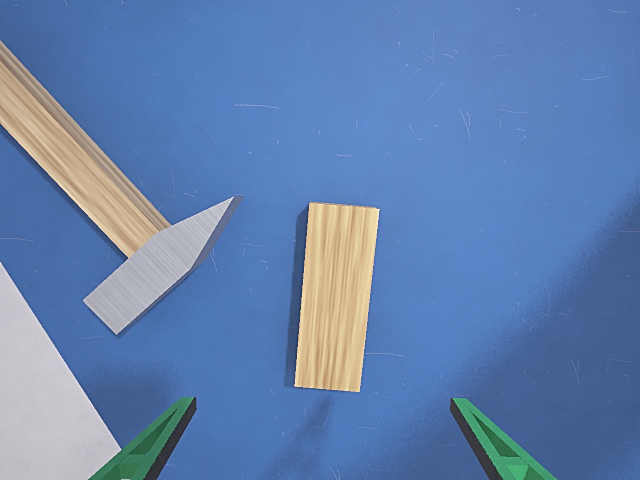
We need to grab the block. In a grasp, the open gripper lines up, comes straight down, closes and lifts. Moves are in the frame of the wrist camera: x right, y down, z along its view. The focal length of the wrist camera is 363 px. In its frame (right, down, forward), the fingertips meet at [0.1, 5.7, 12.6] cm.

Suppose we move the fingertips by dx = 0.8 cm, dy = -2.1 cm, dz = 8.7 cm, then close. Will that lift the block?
No

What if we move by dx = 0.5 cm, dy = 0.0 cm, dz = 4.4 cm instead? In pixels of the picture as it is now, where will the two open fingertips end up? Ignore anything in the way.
[238, 361] and [426, 361]

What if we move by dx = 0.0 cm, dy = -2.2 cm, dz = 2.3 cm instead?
[215, 324] and [429, 325]
